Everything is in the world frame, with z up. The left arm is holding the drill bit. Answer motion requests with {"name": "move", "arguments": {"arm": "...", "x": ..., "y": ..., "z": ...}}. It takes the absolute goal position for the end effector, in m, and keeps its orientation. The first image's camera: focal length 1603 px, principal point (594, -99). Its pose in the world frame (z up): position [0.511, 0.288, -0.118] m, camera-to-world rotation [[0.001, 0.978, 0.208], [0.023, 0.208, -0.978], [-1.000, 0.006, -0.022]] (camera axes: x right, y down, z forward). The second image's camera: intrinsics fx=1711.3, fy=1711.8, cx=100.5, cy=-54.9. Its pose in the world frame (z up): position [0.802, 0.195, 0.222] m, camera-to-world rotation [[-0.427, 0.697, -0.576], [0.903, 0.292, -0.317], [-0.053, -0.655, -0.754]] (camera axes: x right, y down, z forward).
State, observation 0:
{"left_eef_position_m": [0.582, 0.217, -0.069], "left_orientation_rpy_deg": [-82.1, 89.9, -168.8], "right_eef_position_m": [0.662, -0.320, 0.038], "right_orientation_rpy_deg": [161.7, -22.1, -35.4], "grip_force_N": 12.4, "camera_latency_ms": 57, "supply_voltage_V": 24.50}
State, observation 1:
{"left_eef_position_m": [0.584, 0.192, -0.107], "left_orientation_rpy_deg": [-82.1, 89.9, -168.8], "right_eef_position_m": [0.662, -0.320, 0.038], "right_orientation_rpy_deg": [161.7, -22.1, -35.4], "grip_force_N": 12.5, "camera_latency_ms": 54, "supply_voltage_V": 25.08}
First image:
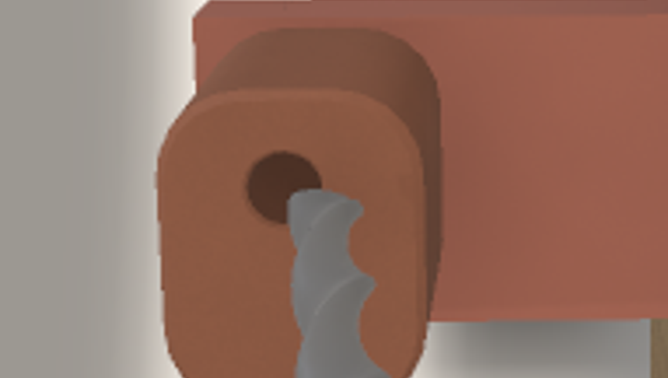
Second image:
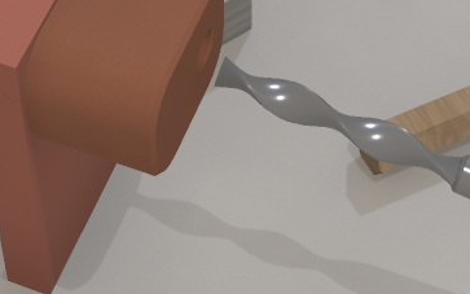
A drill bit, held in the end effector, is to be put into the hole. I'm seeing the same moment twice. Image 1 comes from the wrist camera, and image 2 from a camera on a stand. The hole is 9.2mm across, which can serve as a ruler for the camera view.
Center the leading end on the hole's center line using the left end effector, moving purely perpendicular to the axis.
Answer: {"name": "move", "arguments": {"arm": "left", "x": 0.583, "y": 0.192, "z": -0.101}}
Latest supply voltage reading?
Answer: 25.08 V
